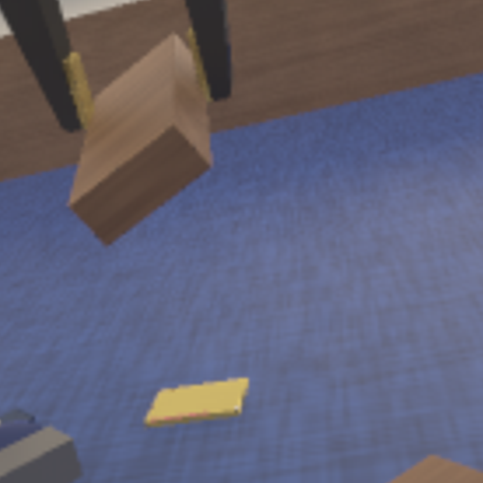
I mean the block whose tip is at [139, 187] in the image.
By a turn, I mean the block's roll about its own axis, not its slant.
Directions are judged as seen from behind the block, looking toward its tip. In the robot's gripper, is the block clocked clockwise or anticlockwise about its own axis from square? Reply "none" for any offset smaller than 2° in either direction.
clockwise
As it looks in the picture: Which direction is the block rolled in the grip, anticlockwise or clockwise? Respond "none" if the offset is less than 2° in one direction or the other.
anticlockwise
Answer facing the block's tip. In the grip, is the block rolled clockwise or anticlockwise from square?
anticlockwise
